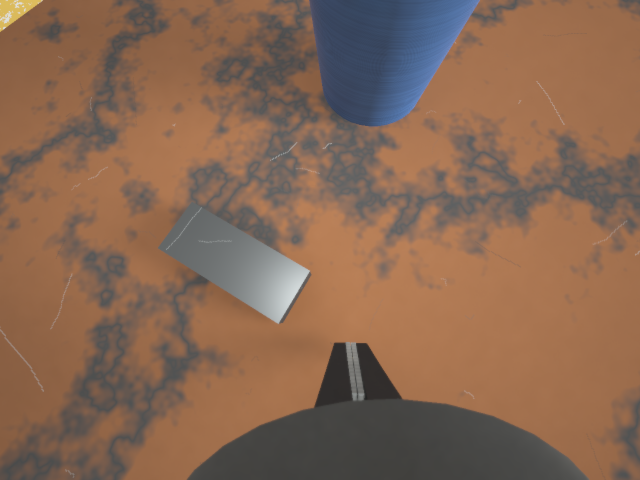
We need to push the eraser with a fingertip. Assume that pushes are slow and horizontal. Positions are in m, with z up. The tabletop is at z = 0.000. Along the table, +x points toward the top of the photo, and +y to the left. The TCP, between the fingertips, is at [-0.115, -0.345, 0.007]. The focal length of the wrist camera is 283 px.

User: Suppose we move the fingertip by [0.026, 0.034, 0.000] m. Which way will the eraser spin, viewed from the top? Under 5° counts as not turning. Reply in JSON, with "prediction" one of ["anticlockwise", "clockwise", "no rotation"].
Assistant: {"prediction": "no rotation"}

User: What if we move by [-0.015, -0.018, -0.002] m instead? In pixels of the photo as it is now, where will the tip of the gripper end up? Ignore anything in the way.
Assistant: [397, 391]

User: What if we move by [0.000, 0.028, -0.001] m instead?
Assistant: [278, 351]
